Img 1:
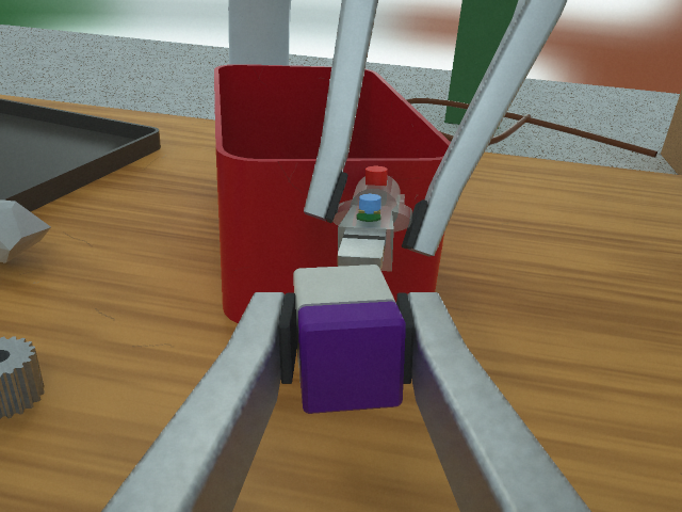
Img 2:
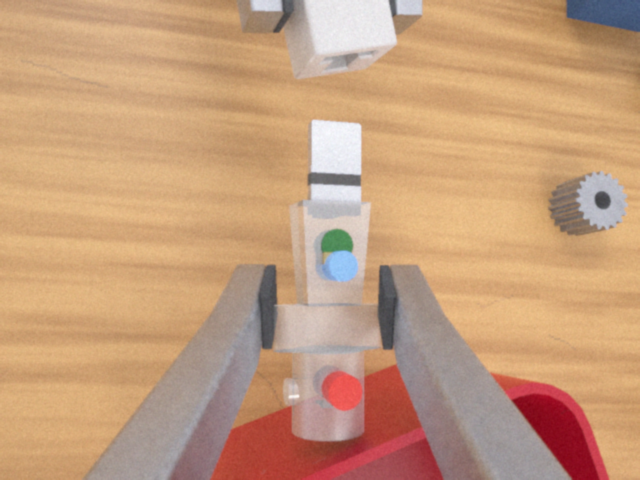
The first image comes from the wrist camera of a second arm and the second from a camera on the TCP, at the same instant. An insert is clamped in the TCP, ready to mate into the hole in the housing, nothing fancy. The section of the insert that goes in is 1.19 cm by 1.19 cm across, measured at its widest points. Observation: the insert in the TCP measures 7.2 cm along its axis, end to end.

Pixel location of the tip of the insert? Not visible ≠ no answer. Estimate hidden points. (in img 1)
(359, 276)

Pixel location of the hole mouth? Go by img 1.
(337, 305)

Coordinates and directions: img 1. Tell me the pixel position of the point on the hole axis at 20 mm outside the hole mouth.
(328, 273)

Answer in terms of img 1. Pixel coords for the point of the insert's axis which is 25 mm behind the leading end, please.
(367, 241)

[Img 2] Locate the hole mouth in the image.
(343, 62)

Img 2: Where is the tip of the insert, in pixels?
(329, 127)

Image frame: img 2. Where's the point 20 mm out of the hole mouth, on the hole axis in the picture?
(361, 143)

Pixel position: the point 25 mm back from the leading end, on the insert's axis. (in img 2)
(328, 230)

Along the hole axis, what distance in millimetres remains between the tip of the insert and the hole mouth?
15 mm

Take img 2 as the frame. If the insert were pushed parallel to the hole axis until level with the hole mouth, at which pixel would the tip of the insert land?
(315, 65)

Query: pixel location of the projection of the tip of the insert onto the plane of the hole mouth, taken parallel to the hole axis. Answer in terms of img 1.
(368, 300)

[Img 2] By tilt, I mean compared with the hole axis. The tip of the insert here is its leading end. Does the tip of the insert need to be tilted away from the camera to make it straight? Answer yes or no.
no

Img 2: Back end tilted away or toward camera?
toward

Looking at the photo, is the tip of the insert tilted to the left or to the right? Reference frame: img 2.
To the right.

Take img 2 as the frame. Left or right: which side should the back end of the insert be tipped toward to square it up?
Right

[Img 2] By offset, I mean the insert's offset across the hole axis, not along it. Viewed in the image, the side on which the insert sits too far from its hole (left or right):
Left

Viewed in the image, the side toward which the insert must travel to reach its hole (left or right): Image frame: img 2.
Right

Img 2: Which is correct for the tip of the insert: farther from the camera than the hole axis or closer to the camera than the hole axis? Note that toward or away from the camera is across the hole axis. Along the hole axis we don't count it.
Closer

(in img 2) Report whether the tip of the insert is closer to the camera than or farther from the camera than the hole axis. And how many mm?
4 mm closer

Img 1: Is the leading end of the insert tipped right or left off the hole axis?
Left

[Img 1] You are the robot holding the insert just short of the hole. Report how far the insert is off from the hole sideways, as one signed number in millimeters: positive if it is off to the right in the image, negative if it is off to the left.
+8 mm
